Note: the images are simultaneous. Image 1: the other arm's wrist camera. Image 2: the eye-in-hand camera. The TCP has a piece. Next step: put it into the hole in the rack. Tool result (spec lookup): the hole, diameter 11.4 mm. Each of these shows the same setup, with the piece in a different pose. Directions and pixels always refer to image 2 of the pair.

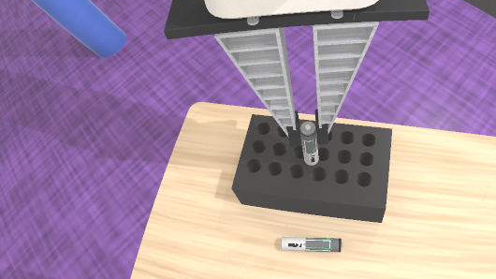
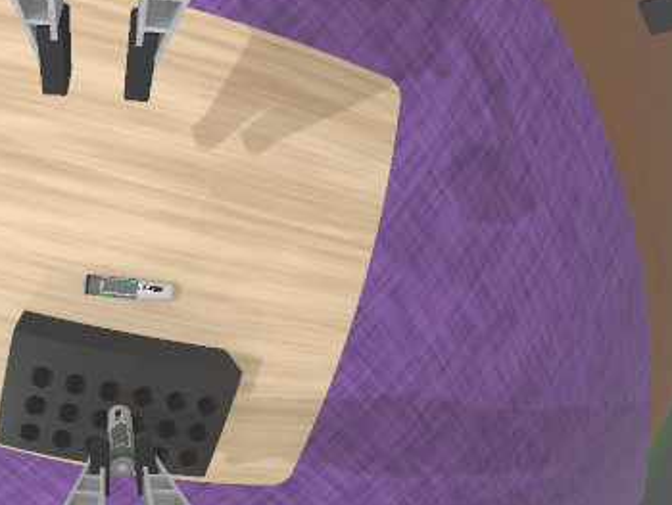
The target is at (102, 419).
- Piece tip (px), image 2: (119, 413)
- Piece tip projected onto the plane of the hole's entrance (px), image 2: (119, 410)

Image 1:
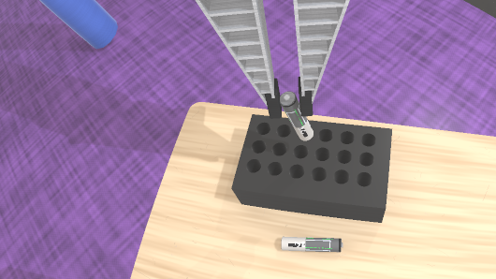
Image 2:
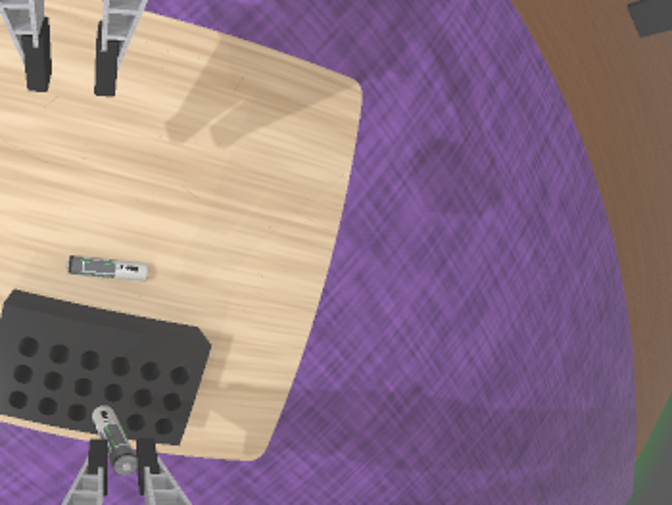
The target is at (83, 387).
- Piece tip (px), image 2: (103, 414)
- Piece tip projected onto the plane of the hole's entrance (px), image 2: (101, 388)

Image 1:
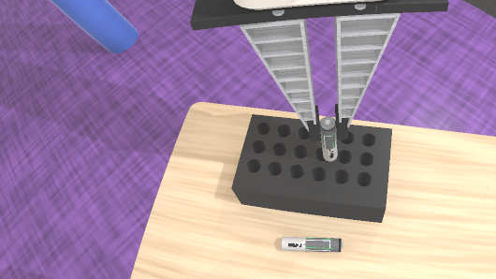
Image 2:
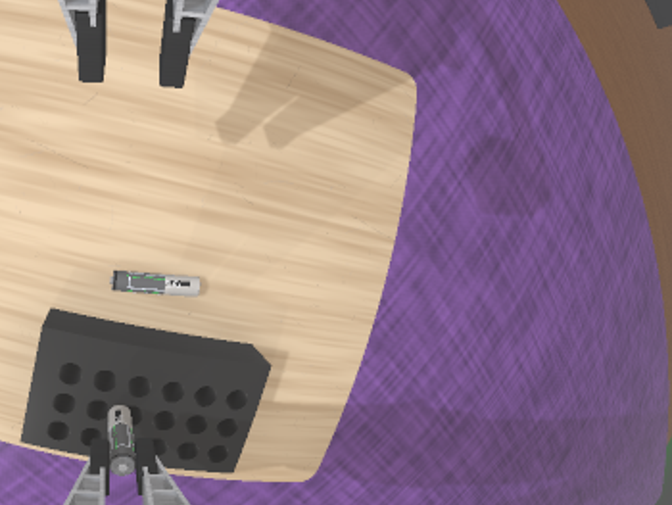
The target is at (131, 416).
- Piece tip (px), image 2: (119, 413)
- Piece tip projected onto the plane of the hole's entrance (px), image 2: (119, 412)
